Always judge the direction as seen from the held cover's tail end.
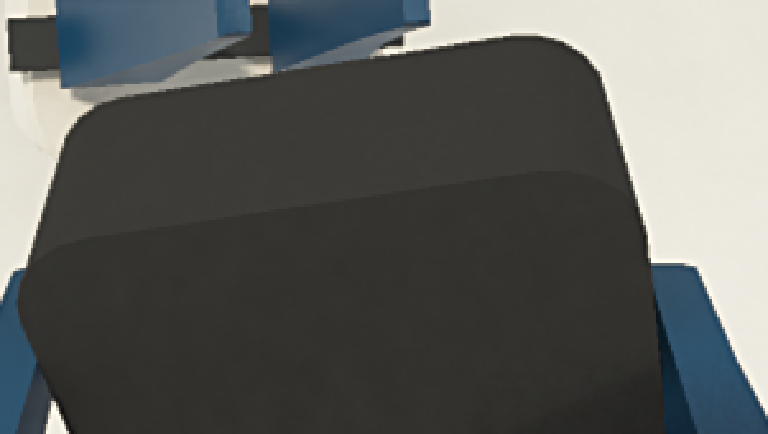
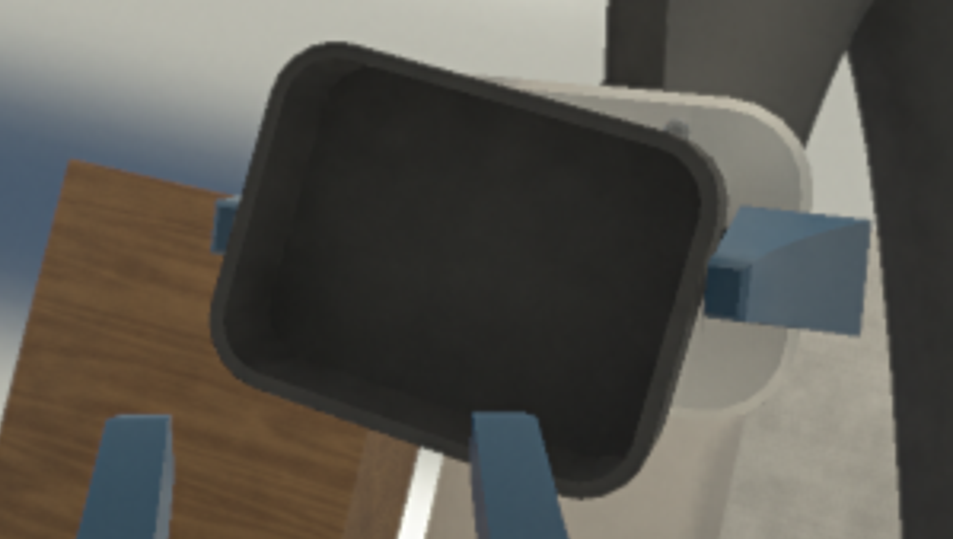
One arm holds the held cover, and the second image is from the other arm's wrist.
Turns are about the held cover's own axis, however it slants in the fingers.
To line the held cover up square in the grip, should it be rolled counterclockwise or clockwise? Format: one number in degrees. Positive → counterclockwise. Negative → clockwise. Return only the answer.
-10

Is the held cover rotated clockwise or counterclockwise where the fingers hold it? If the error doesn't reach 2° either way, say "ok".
Counterclockwise
